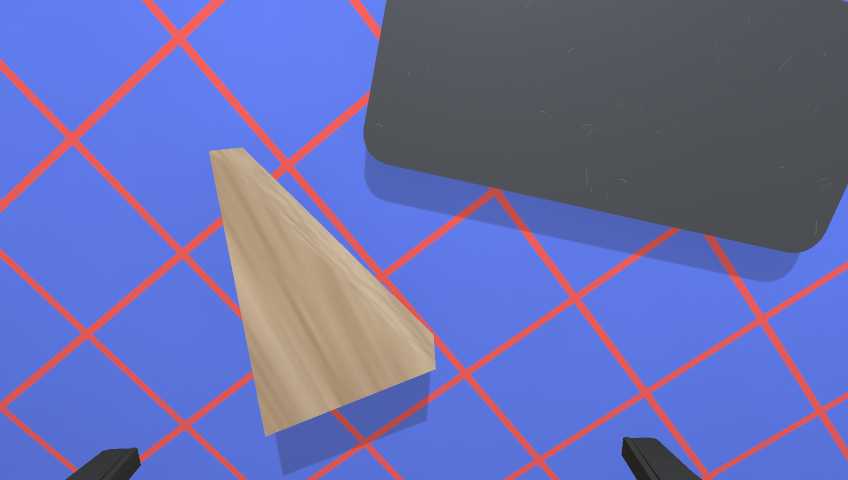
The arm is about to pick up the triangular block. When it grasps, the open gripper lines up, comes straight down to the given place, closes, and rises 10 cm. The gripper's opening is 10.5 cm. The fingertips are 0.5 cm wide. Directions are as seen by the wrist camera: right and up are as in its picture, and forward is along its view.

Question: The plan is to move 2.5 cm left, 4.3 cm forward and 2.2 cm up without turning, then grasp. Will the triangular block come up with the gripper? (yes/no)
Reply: yes

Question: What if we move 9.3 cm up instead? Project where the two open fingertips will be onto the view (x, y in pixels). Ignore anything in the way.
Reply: [140, 28] and [621, 19]
